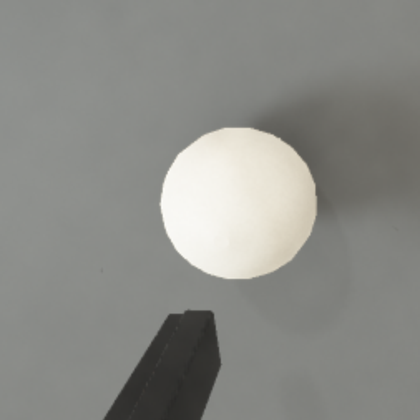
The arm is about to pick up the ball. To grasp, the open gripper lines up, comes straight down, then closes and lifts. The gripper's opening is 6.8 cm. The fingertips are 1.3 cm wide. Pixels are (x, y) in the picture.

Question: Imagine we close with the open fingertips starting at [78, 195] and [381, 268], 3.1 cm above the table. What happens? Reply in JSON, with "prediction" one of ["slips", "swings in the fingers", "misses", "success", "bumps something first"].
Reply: {"prediction": "slips"}
